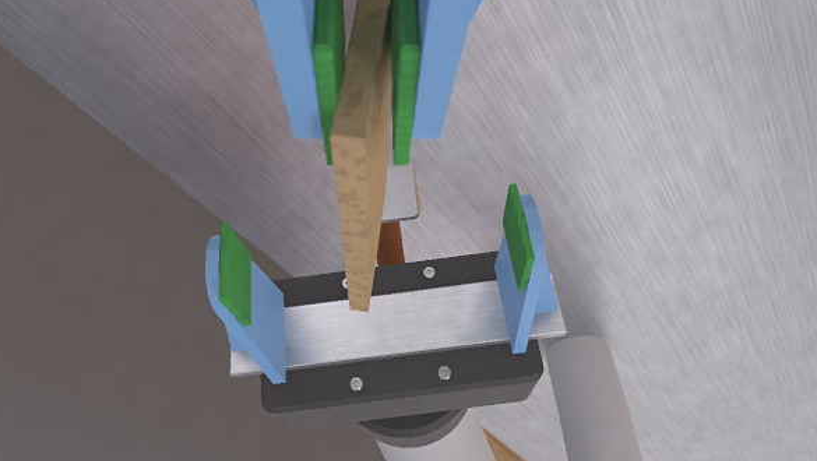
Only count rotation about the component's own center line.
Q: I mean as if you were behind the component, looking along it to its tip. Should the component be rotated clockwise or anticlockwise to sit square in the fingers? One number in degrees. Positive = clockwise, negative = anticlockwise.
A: -8
